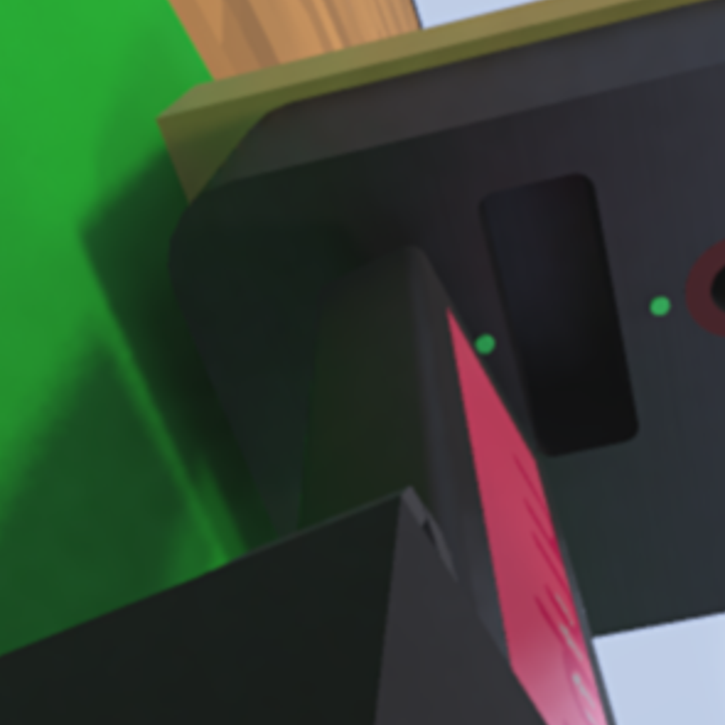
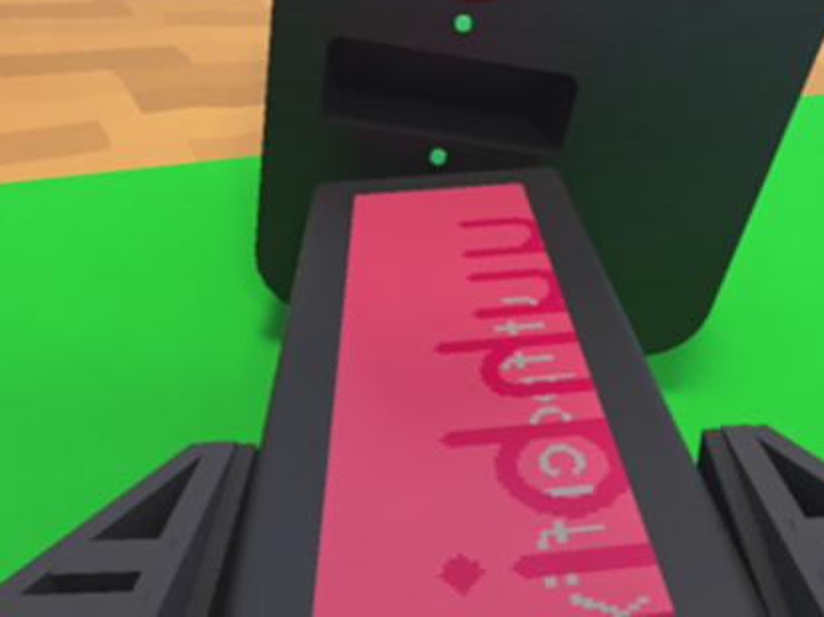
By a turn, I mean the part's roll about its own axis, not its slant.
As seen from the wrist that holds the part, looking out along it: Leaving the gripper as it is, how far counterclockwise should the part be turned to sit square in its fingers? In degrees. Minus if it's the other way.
0
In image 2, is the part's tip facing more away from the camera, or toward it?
away
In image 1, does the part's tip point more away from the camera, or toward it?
away
